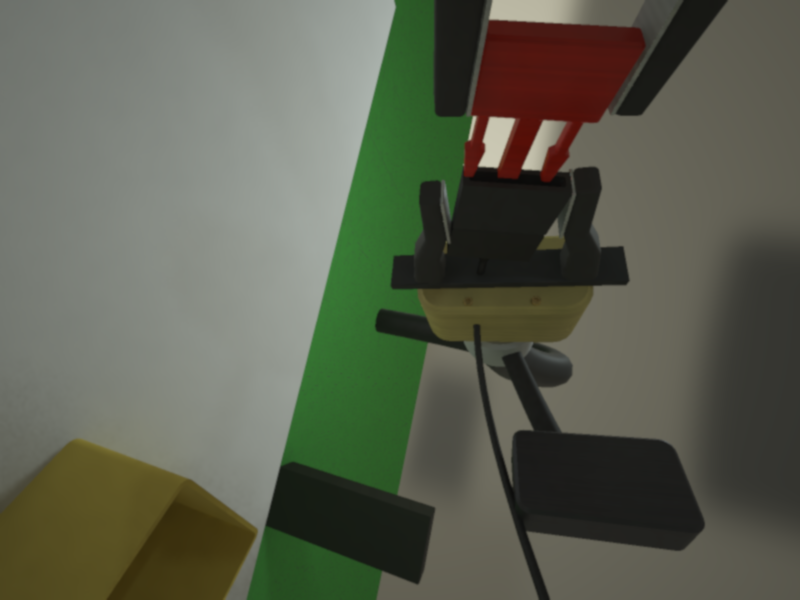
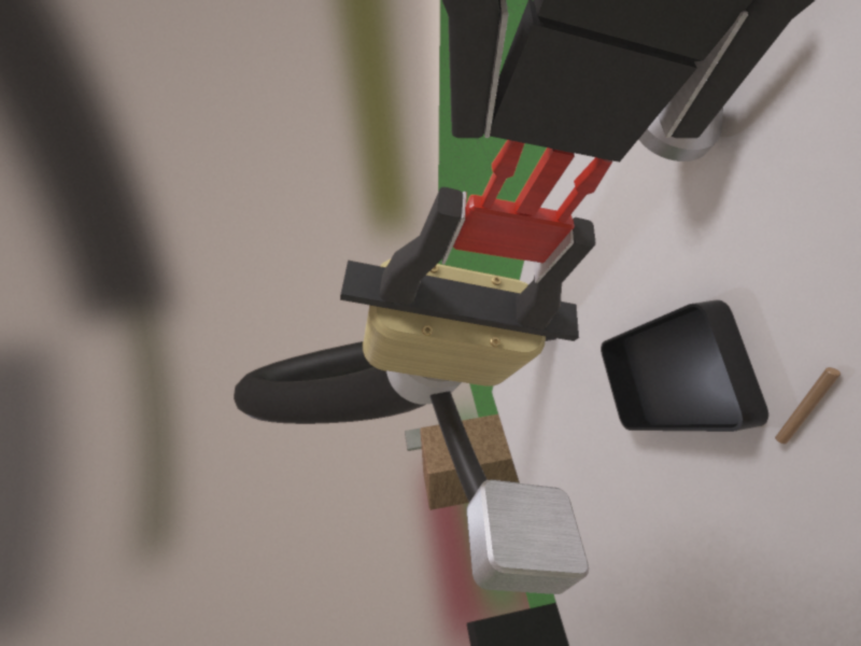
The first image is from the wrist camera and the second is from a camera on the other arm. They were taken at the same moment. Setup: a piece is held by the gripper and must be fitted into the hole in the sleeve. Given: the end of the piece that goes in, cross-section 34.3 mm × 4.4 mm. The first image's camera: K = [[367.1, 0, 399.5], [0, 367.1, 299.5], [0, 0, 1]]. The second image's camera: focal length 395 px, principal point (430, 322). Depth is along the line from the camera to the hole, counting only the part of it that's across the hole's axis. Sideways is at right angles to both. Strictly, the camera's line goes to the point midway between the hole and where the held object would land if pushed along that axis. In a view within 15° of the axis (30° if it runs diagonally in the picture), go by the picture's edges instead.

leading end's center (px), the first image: (507, 174)
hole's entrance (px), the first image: (517, 178)
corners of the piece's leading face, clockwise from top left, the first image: (463, 166), (549, 171), (550, 181), (463, 176)
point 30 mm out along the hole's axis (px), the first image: (548, 106)
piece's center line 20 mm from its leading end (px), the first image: (525, 128)
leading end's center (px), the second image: (563, 147)
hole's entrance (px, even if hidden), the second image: (553, 137)
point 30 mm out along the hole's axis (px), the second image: (510, 210)
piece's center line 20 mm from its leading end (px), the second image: (531, 197)
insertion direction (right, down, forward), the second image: [0.22, -0.43, -0.88]
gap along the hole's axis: 2.2 mm
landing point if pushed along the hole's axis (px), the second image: (567, 140)
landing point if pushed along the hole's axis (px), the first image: (505, 178)
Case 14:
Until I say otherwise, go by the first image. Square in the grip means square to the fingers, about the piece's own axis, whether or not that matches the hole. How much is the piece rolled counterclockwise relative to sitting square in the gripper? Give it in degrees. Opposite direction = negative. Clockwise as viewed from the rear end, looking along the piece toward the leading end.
-4
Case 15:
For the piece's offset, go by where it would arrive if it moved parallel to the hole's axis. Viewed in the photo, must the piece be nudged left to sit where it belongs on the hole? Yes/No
No
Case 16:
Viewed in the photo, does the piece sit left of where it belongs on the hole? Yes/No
Yes
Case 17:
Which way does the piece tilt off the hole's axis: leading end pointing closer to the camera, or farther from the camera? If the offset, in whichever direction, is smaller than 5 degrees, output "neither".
neither
